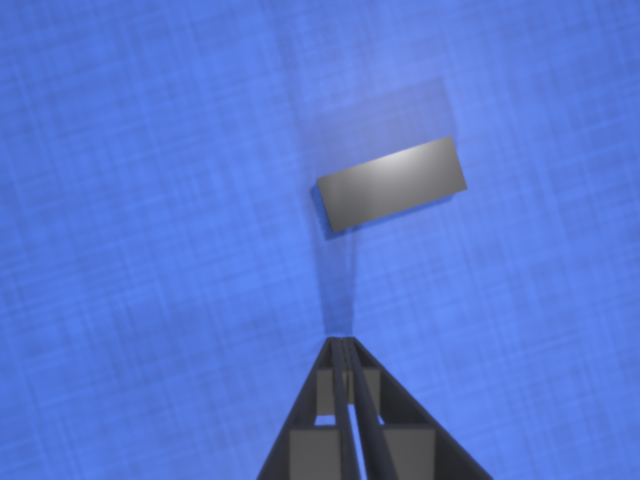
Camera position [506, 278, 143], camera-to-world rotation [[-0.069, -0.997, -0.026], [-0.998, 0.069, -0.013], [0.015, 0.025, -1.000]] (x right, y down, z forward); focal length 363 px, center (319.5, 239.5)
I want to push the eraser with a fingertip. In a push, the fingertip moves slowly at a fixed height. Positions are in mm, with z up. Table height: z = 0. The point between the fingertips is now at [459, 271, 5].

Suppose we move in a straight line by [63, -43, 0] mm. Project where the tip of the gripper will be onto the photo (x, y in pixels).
[442, 177]

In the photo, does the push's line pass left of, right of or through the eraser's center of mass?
Right of it

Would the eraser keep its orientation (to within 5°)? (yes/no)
no
